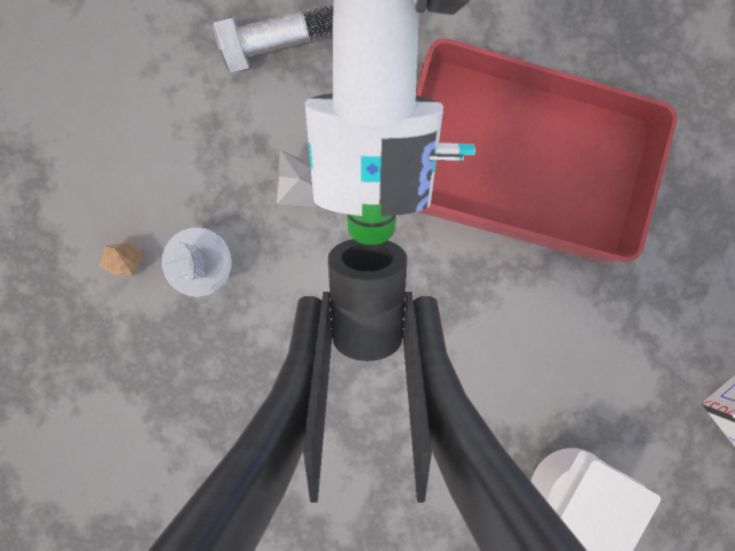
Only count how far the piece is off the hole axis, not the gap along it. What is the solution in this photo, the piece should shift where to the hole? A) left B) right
A

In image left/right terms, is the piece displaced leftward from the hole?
No

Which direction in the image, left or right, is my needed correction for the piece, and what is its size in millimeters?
Left, 0.8 mm

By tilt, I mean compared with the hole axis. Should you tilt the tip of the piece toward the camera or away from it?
toward

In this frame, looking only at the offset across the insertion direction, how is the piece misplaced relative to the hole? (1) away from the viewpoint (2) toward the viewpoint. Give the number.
1
